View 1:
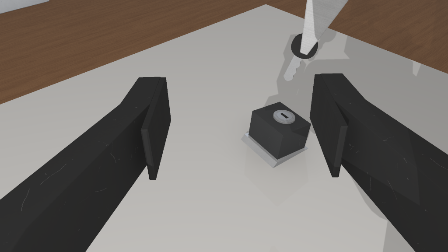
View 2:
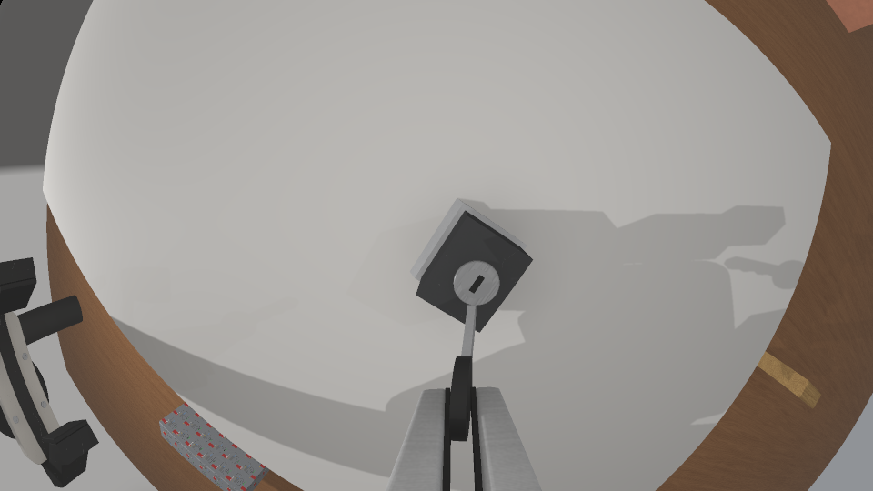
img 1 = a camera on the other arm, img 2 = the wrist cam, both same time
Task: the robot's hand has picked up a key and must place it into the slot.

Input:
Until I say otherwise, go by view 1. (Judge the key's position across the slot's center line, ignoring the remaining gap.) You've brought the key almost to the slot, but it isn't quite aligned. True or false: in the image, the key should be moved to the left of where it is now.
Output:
False
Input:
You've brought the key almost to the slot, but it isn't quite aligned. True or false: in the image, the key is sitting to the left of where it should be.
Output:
True
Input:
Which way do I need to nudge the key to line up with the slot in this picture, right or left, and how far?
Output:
Right, 5.0 mm
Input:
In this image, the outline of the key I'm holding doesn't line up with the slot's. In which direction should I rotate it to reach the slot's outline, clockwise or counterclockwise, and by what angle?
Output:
Clockwise, 35°.
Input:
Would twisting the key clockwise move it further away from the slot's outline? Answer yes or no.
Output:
No
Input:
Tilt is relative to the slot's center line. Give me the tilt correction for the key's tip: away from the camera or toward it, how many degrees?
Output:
Toward the camera, 8°
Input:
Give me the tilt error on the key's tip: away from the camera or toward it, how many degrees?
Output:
Away from the camera, 8°
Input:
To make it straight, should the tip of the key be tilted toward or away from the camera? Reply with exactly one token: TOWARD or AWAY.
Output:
TOWARD
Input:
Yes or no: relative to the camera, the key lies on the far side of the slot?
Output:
No
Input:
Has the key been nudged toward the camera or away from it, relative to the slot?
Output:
Toward it
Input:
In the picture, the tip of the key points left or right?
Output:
left
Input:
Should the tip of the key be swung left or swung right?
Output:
It should be swung right.
